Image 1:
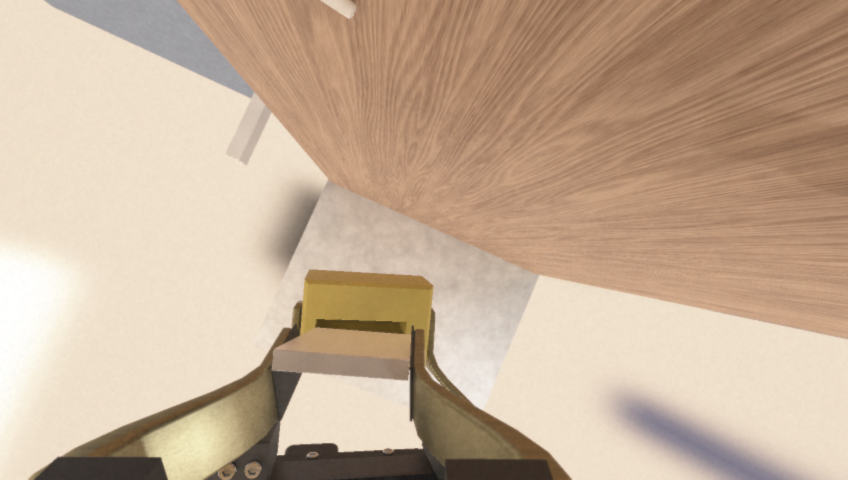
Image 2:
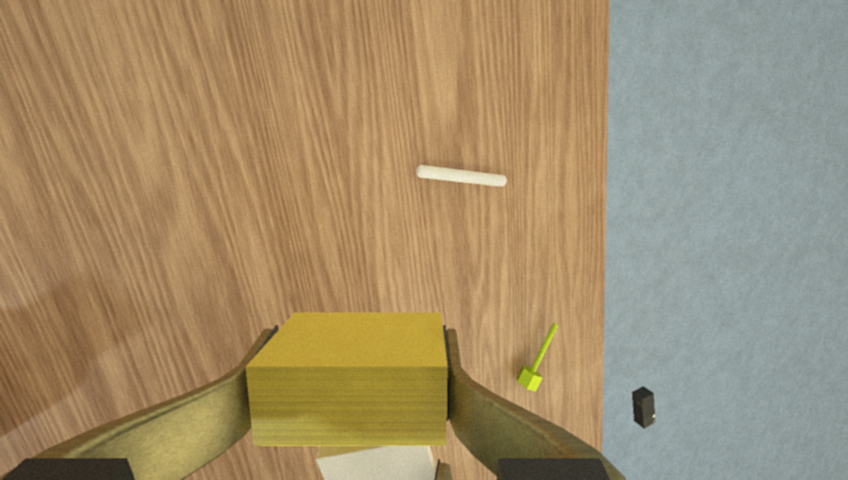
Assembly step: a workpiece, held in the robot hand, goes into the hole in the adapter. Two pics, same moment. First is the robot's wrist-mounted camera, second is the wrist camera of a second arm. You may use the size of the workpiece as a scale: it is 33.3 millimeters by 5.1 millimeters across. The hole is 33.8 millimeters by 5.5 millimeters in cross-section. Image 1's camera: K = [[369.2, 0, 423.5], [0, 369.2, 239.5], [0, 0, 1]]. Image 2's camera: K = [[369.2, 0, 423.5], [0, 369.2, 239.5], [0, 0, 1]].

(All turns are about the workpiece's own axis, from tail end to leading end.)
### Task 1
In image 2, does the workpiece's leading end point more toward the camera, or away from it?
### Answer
Toward

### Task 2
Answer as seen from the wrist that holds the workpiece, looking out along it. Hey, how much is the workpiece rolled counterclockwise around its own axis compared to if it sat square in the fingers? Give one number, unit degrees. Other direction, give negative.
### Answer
-4

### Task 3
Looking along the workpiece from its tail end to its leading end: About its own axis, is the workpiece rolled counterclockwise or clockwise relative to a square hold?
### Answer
Clockwise

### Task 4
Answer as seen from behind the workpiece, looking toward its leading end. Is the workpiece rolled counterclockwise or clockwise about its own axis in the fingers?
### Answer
Clockwise

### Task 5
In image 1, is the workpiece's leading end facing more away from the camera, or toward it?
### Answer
Away
